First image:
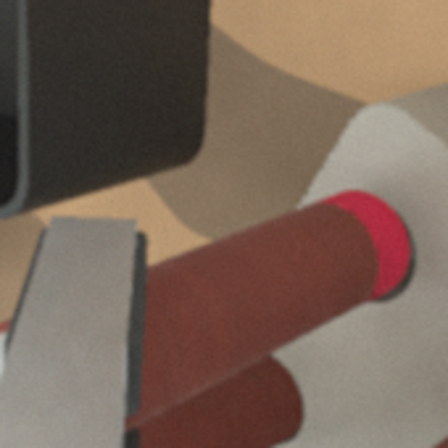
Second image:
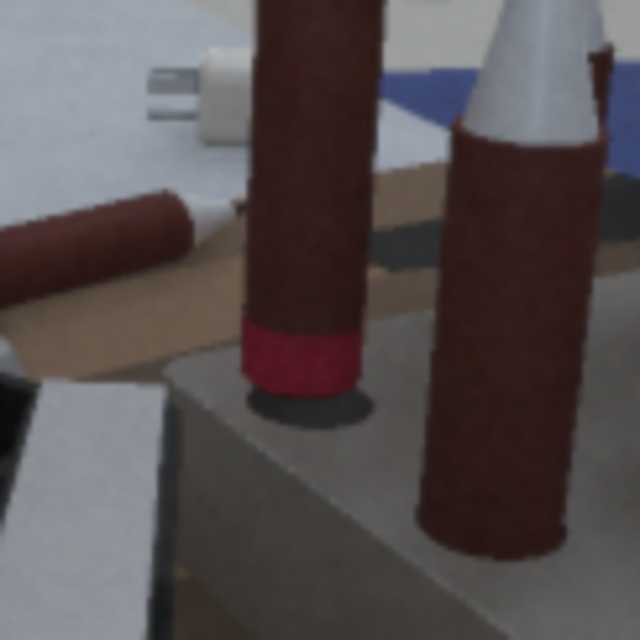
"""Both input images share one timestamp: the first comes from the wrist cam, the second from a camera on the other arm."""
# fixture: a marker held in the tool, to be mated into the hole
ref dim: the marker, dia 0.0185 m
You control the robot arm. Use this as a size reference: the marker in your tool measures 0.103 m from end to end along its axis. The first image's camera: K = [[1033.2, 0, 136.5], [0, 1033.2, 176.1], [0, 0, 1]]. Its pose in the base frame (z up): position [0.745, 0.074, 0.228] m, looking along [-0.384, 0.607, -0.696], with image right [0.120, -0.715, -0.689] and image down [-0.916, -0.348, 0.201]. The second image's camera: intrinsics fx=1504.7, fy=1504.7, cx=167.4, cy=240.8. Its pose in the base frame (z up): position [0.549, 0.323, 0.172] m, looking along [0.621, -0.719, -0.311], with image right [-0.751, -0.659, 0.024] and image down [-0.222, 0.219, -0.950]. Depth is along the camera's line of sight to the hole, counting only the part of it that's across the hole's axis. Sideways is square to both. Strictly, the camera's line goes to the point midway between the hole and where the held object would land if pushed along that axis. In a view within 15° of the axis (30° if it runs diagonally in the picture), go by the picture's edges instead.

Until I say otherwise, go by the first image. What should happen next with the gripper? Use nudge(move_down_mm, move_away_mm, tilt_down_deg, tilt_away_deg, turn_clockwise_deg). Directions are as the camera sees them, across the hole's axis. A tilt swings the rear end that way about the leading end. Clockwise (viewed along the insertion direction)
nudge(1.4, 2.5, 0, 0, 0)
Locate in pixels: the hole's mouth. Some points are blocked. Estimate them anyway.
(365,249)
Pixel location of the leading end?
(363,241)
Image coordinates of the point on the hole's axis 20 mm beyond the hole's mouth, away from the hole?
(298,280)
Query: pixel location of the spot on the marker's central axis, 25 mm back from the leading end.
(275,281)
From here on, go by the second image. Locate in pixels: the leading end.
(300,377)
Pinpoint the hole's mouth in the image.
(310,402)
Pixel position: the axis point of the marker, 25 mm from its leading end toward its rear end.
(308,221)
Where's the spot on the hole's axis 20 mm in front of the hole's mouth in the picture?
(317,278)
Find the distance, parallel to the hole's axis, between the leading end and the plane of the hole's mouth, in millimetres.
3 mm
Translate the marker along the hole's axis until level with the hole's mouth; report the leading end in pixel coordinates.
(299,395)
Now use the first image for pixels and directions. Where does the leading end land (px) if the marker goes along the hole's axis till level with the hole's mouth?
(372,237)
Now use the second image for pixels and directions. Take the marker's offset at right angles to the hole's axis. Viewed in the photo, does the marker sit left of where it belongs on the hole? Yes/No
Yes
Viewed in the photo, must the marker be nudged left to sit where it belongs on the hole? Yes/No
No
